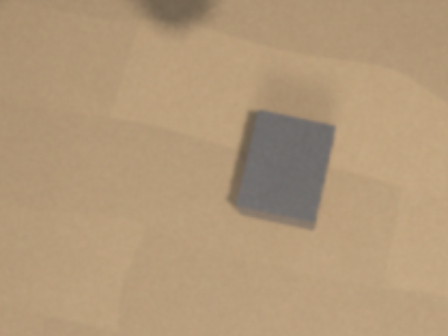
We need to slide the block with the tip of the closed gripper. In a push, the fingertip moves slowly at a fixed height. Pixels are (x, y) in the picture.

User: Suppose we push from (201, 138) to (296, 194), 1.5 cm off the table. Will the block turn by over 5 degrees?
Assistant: Yes.

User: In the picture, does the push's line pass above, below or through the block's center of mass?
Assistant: Below it

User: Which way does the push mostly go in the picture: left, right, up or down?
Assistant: right
